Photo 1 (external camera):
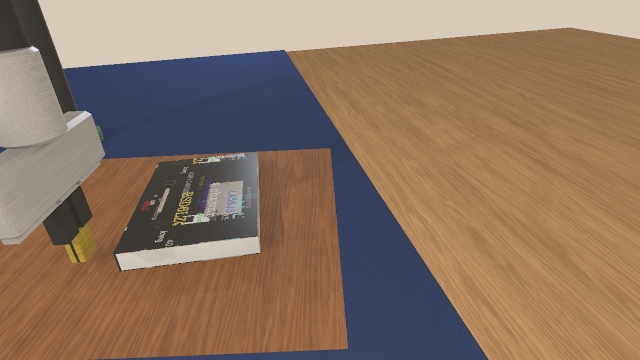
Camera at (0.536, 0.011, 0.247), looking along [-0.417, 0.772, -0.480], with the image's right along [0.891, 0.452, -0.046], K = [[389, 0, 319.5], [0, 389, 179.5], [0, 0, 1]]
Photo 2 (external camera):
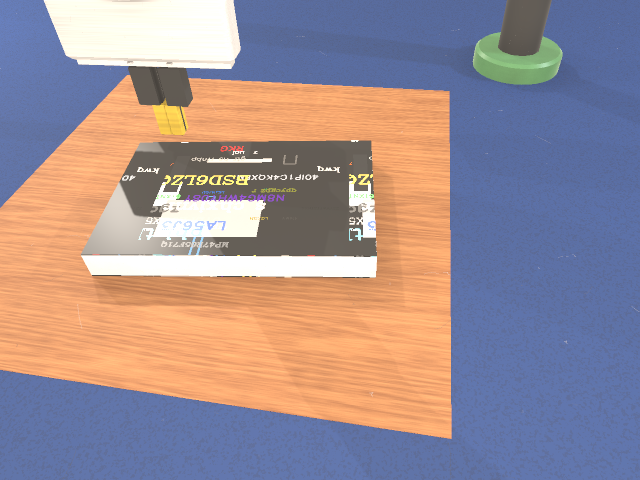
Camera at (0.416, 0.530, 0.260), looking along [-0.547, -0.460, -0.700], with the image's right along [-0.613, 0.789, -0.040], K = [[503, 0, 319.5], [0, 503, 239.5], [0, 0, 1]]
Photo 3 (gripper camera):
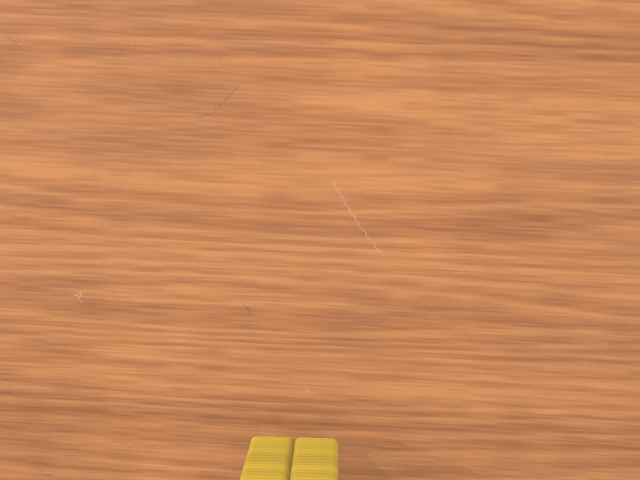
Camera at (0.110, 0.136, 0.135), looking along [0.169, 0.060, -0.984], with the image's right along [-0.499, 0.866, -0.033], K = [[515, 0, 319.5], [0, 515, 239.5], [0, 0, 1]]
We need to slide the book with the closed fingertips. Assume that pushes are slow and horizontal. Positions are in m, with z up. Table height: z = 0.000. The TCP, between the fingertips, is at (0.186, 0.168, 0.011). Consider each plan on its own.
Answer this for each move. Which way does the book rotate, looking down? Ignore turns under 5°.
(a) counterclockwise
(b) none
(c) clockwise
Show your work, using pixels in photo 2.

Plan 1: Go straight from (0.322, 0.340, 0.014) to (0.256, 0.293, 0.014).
Center of mass: (243, 202)
Path: (186, 311) to (212, 223)
Looking along the push, its line passes 0.019 m left of the center of mass.
Pushing on the left turns it clockwise.
Answer: c

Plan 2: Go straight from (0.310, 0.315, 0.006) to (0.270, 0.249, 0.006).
Center of mass: (243, 202)
Path: (177, 289) to (161, 218)
Looking along the push, its line passes 0.063 m left of the center of mass.
Pushing on the left turns it clockwise.
Answer: c

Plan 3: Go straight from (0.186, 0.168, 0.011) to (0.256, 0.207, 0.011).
Center of mass: (243, 202)
Path: (174, 130) to (140, 184)
Looking along the push, its line passes 0.091 m right of the center of mass.
Pushing on the right turns it counterclockwise.
Answer: a
